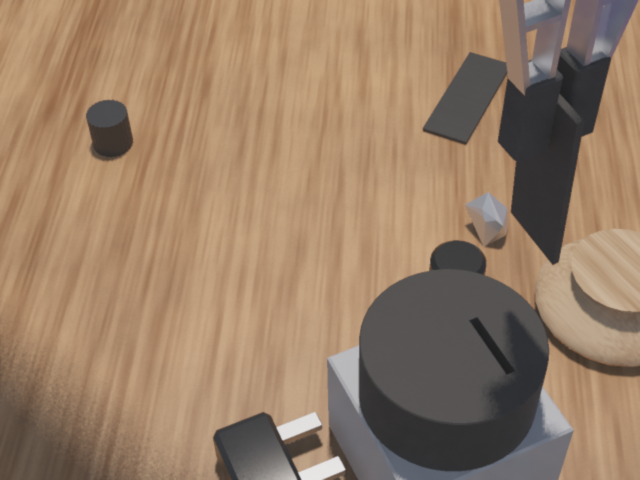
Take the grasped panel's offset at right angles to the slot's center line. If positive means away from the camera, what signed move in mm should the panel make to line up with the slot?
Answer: -16.3 mm
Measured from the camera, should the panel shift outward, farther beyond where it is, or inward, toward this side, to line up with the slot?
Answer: Inward
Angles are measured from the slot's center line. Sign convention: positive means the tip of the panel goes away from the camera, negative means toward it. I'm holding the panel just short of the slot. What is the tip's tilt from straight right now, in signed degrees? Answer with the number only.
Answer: 6
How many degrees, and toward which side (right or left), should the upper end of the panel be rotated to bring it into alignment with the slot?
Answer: 2° to the right
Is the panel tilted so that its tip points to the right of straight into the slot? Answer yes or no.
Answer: yes
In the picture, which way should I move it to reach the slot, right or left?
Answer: left
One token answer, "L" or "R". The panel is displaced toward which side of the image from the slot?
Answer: R
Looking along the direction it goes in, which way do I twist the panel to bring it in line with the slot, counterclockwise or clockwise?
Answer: Twist it 2° clockwise.
